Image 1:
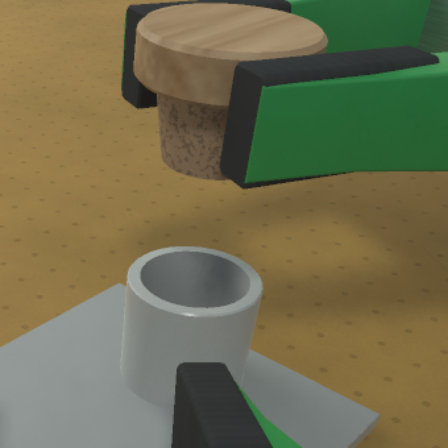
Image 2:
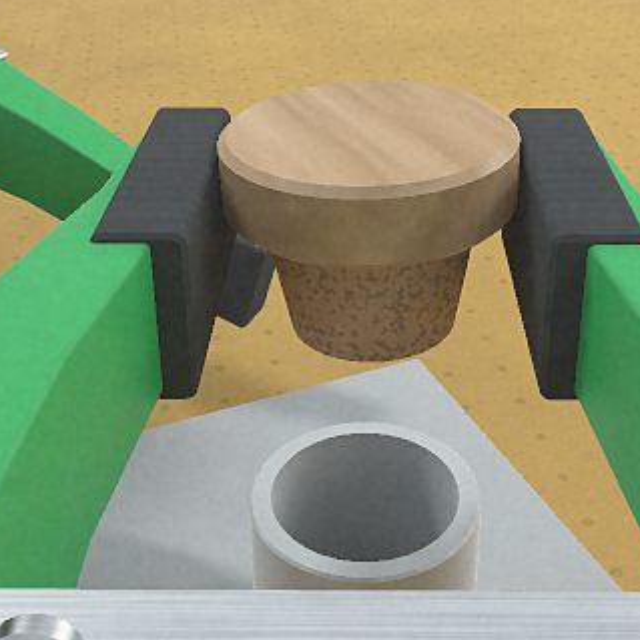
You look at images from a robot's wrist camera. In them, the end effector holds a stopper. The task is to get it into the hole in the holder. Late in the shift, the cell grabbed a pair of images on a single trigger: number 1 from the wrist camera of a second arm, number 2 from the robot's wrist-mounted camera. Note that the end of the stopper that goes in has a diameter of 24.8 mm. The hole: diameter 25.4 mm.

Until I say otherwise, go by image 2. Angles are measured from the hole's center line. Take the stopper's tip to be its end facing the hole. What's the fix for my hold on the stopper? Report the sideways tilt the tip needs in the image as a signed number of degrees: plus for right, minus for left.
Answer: -2°

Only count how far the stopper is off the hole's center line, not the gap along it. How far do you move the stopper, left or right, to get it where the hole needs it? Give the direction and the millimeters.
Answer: 1 mm left

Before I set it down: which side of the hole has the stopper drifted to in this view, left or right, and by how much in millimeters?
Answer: Right, 1 millimeter
